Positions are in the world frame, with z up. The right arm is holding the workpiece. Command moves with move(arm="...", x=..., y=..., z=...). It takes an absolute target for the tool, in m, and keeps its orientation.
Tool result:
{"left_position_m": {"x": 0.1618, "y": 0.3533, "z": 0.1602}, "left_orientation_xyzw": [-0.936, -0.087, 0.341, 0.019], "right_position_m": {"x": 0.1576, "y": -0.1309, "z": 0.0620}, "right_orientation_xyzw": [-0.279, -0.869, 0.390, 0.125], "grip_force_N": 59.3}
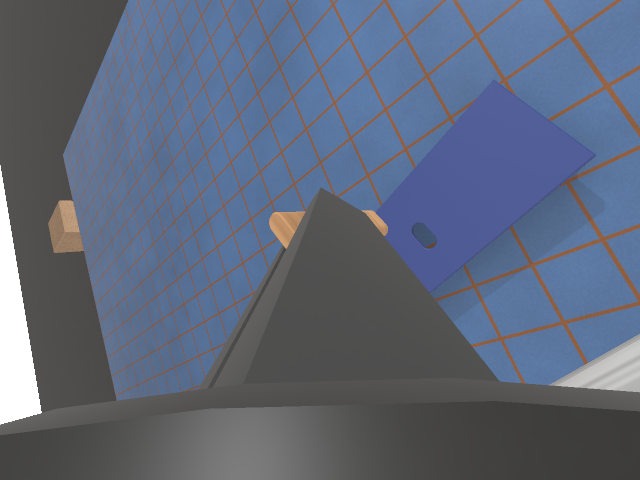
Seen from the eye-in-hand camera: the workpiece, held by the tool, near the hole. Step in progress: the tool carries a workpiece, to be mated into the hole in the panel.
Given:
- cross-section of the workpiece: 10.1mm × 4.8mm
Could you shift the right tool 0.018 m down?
move(arm="right", x=0.1576, y=-0.1309, z=0.0440)
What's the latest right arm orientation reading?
[-0.279, -0.869, 0.390, 0.125]
